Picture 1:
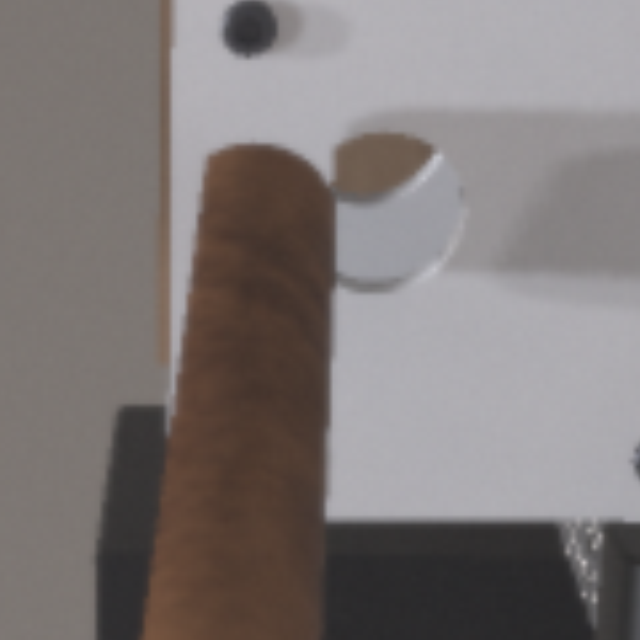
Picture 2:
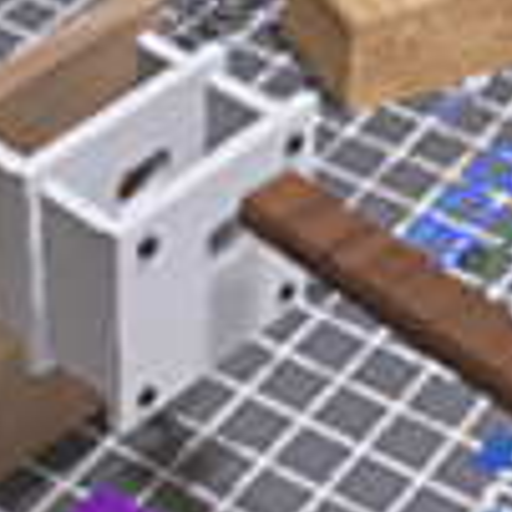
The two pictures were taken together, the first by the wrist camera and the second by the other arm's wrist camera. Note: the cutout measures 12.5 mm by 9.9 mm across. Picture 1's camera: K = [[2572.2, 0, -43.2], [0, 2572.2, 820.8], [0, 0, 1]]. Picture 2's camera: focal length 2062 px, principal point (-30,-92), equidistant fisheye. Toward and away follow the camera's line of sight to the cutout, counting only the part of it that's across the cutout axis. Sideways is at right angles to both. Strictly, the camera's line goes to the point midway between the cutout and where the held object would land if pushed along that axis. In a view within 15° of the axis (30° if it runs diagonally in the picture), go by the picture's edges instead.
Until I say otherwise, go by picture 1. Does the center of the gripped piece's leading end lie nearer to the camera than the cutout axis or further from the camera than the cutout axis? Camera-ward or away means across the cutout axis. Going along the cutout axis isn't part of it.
Nearer

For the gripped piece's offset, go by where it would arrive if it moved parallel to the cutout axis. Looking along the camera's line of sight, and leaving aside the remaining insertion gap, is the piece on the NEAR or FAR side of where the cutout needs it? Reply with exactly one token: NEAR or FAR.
NEAR

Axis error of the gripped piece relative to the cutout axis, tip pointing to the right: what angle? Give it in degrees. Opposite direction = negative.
3

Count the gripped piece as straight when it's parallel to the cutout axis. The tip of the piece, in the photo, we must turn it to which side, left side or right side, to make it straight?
left

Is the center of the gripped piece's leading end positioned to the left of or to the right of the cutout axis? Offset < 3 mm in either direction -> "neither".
Left

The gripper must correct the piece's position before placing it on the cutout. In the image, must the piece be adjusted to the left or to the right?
To the right

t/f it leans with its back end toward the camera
false
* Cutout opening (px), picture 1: (380,214)
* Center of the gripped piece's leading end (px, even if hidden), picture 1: (253,218)
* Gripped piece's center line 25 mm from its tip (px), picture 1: (237,389)
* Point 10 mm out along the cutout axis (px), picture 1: (386,263)
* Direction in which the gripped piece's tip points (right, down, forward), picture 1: [0.13, -0.63, 0.77]
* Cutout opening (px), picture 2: (232,232)
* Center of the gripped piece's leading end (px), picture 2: (264,196)
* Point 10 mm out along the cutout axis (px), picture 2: (279,261)
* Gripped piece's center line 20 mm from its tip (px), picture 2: (355,258)
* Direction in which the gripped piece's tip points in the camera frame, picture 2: [-0.59, -0.37, 0.72]
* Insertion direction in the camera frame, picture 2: [-0.67, -0.37, 0.64]
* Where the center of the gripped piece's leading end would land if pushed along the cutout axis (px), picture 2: (240,182)
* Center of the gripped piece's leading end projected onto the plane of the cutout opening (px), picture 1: (253,194)
